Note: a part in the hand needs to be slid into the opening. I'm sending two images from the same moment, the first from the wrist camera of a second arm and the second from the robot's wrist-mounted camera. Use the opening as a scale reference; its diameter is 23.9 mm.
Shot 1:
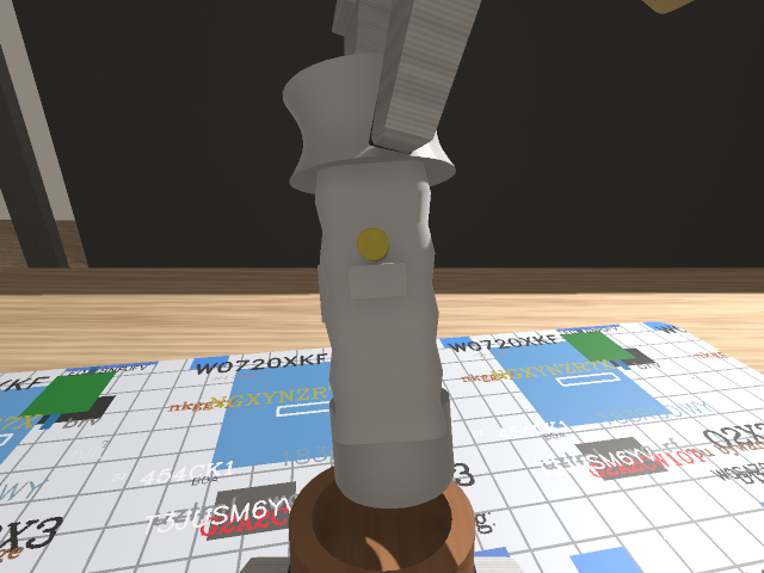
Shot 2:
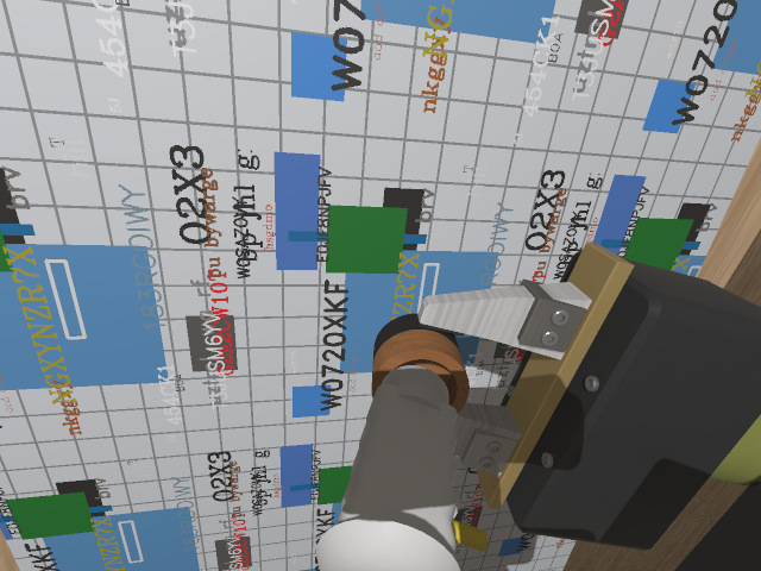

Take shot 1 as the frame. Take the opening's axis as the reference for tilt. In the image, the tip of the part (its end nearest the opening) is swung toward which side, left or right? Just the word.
right
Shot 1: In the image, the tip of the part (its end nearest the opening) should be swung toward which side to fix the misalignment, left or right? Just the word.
left
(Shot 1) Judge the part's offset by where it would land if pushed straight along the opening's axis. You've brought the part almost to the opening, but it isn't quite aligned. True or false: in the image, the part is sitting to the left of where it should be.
False
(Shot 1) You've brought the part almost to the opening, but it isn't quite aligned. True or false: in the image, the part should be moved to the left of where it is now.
True
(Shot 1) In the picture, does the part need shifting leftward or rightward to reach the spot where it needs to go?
It needs shifting leftward.
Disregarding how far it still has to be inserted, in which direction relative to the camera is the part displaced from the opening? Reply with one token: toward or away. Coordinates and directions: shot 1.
away
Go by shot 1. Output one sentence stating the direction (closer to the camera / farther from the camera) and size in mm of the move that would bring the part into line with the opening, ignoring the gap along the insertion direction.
Move it 3 mm closer to the camera.
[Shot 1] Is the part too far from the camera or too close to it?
Too far from the camera, by 3 mm.
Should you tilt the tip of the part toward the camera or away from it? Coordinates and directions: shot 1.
away
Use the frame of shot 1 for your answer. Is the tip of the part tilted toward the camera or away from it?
toward
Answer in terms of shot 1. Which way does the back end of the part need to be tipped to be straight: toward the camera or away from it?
The back end needs to be tipped toward the camera.
